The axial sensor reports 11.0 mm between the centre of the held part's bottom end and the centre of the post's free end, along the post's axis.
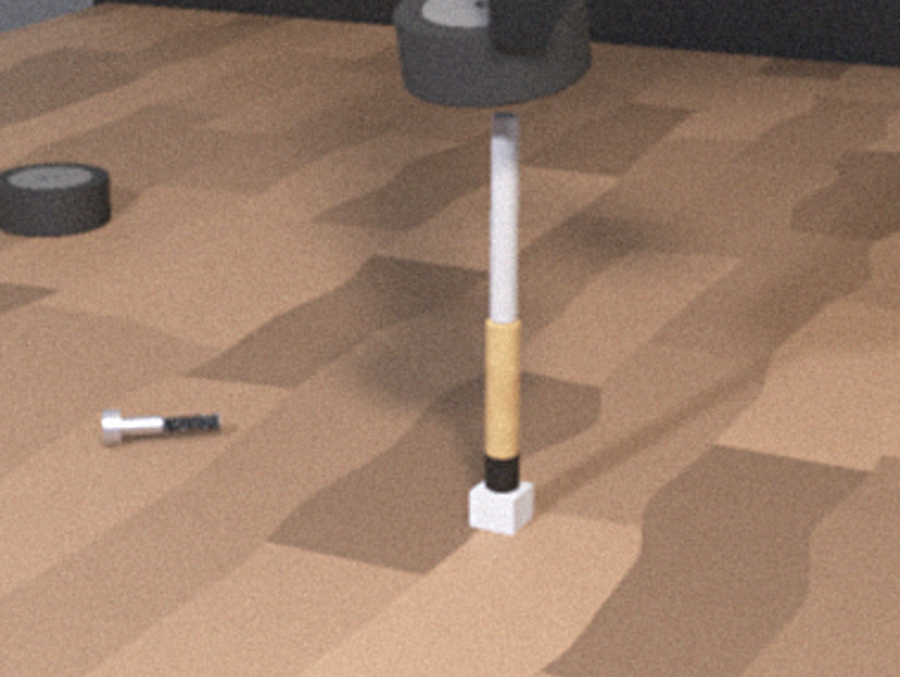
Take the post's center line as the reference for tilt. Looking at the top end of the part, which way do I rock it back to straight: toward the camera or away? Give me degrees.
Away from the camera, 9°

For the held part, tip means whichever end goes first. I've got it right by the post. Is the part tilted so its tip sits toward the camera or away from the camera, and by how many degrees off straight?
Tip away from the camera, 9°

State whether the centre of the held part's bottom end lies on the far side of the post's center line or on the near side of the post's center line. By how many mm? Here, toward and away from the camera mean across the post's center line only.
Can't tell exactly from this view: somewhere between 8 mm to the near side and 4 mm to the far side. I'd look again from closer, or from another side.

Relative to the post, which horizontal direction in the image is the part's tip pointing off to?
Right

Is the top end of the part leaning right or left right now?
Left
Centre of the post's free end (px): x=505, y=114
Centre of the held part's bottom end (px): x=496, y=72
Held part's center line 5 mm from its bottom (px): x=495, y=55
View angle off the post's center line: 77°
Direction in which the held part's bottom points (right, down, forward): [0.13, 0.90, 0.41]
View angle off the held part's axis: 69°
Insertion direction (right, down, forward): [0.01, 0.96, 0.28]
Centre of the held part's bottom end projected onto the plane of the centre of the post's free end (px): x=496, y=112
